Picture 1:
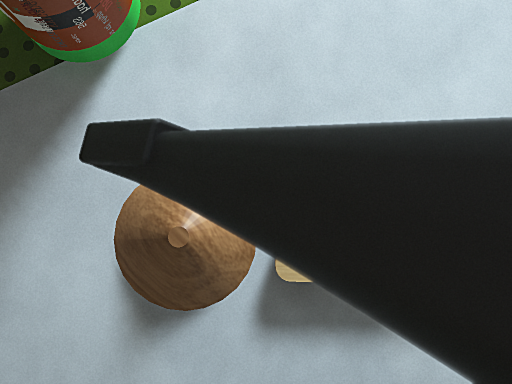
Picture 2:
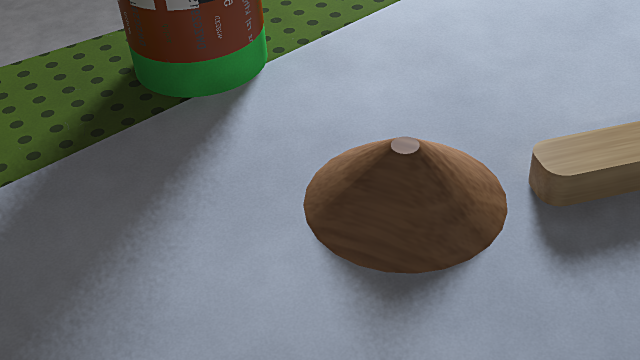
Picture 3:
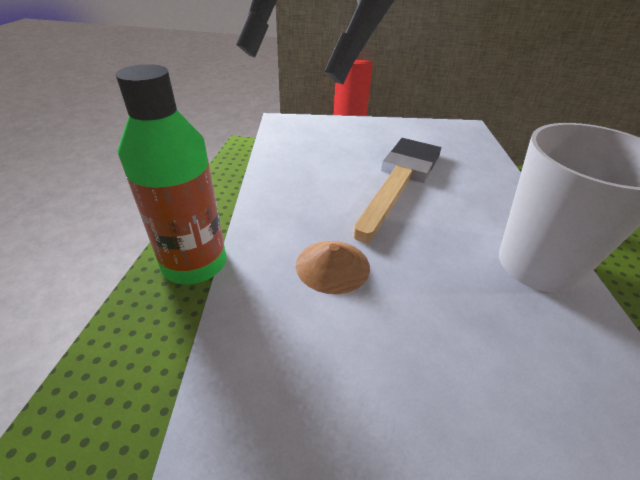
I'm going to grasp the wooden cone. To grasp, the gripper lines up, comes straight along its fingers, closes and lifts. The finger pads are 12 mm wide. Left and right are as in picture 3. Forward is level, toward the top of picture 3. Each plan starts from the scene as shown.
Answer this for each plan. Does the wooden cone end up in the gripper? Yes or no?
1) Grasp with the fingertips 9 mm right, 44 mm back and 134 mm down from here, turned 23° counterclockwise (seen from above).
No
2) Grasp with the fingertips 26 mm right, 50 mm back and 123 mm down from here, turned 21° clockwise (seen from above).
No
